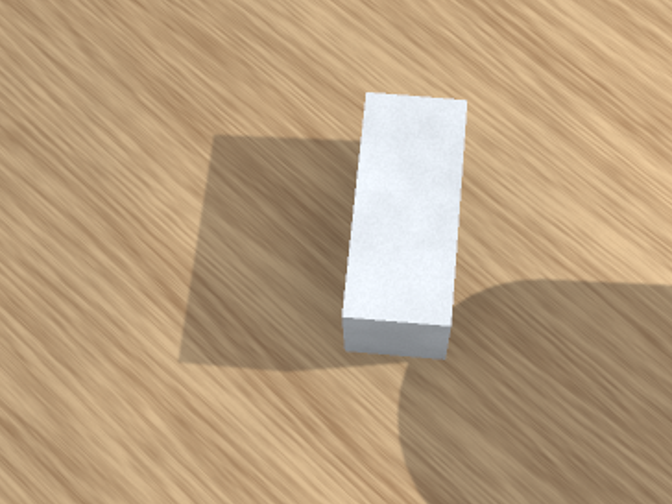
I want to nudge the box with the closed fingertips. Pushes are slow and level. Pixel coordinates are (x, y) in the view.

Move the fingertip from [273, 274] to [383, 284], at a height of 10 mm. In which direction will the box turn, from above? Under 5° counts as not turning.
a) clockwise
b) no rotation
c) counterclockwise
c
